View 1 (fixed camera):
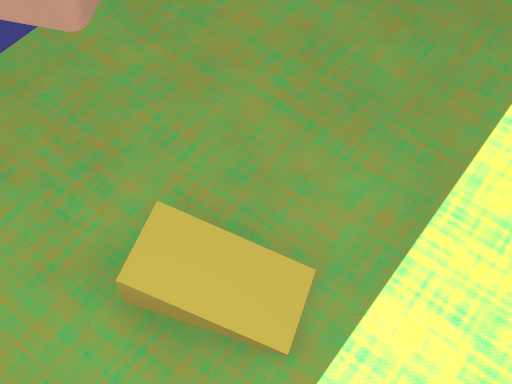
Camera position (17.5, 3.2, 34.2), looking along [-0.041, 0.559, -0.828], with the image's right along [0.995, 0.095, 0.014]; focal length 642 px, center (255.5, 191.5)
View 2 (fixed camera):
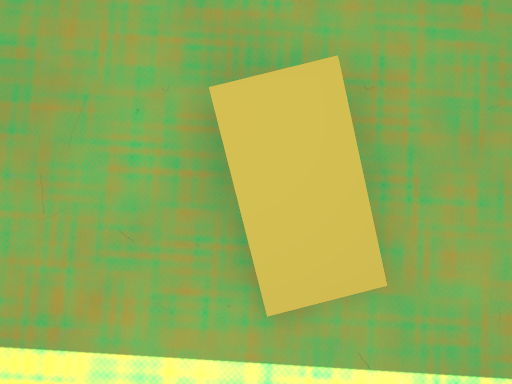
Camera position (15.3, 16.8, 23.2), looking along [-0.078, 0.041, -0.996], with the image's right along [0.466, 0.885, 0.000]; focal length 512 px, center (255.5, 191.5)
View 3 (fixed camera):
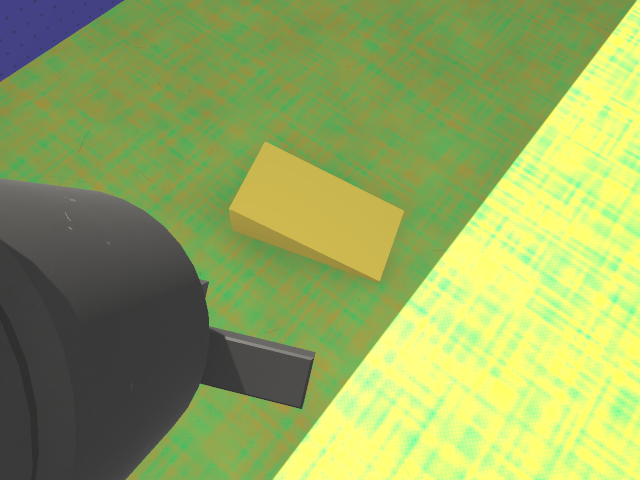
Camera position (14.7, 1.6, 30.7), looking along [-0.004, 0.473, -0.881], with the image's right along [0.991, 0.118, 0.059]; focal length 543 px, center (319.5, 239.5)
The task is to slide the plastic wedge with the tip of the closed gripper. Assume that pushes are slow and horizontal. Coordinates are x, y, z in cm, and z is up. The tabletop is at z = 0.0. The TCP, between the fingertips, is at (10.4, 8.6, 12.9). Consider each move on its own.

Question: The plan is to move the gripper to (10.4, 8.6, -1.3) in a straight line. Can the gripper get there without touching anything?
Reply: No.

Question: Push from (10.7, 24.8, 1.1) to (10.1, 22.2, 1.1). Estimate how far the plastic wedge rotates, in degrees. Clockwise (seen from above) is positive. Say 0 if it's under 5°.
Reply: -19

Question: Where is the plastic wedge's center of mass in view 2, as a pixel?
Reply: (292, 162)

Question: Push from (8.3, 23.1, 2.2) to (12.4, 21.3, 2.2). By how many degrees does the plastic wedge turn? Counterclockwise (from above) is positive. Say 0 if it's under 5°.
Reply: -10

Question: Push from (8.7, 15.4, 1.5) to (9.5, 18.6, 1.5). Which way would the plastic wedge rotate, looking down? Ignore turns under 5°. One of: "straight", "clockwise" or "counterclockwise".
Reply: clockwise
